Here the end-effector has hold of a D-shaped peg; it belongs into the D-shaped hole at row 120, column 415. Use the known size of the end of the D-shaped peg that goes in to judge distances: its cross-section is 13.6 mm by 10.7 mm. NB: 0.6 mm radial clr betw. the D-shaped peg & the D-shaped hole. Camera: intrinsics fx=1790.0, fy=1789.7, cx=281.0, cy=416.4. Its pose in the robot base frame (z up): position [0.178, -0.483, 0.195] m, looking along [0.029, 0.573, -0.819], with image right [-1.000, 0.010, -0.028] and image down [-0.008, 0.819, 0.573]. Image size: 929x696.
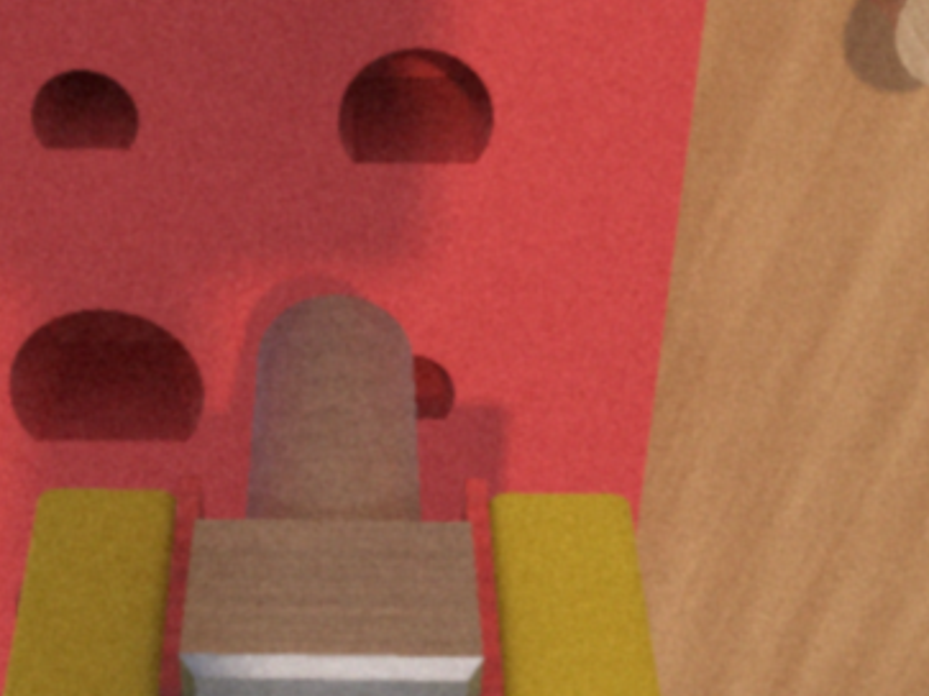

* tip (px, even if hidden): (335, 355)
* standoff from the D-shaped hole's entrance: 23.3 mm
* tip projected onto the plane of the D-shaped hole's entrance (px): (336, 226)
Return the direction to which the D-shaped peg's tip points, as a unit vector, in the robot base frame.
[0.00, -0.01, -1.00]
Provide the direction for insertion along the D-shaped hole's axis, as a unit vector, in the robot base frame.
[0.00, 0.00, -1.00]
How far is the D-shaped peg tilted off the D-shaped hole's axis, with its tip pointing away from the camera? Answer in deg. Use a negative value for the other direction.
-1
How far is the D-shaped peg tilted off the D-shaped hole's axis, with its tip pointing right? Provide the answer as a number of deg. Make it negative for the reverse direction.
0
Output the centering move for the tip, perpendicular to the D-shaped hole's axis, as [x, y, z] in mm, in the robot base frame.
[-7.5, -11.4, 0.0]
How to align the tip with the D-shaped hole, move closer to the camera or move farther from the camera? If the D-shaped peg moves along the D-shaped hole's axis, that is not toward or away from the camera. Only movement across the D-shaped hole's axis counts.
closer
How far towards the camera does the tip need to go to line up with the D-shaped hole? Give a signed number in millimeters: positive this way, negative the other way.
+11.0
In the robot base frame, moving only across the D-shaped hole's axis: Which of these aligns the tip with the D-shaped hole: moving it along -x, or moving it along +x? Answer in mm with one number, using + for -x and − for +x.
+7.5
